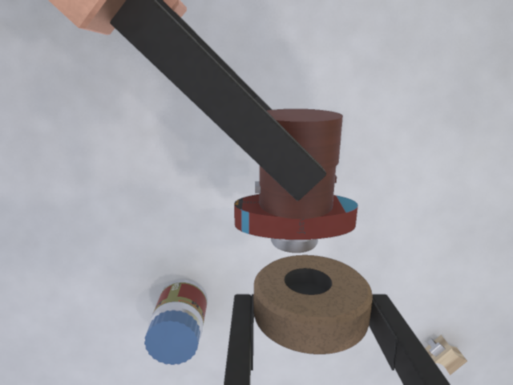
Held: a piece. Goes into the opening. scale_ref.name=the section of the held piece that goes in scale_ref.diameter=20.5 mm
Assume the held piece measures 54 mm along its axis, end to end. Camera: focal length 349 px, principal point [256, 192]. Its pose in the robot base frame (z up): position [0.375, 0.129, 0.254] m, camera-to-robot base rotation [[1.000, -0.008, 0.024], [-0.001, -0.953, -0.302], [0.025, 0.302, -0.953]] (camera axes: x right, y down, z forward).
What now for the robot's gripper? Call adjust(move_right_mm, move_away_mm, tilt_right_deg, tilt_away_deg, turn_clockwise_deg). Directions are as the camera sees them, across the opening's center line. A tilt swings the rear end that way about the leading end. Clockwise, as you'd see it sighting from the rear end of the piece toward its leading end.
adjust(6.8, -0.5, 0, 2, 0)
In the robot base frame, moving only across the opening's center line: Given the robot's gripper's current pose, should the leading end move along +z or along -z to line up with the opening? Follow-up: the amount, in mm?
2 mm +z
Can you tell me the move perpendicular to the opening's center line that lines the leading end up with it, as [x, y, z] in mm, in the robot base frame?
[6.7, 0.0, 1.7]
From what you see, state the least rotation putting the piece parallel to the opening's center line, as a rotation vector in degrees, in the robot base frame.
[-2, 0, 0]
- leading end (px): [294, 241]
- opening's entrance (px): [307, 280]
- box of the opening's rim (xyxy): [284, 268, 332, 294]
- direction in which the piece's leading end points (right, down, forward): [0.00, 0.93, 0.36]
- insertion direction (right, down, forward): [0.00, 0.95, 0.33]
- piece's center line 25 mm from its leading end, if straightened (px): [296, 186]
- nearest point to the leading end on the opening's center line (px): [310, 242]
